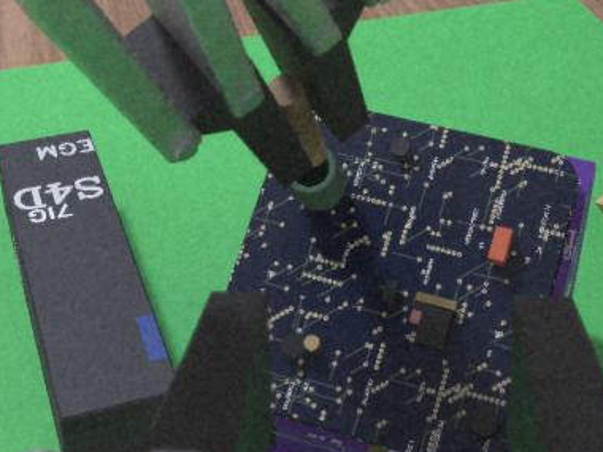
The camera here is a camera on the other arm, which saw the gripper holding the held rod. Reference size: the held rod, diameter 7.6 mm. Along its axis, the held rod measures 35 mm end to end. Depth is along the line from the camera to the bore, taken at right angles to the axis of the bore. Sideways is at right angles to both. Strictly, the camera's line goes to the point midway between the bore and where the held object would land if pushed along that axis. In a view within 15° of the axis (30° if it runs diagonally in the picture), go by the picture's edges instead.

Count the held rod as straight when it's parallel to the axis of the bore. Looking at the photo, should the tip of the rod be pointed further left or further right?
It should be pointed further right.

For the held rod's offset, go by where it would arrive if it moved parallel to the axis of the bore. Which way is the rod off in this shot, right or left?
It's off to the right.

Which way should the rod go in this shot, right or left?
It should go left.
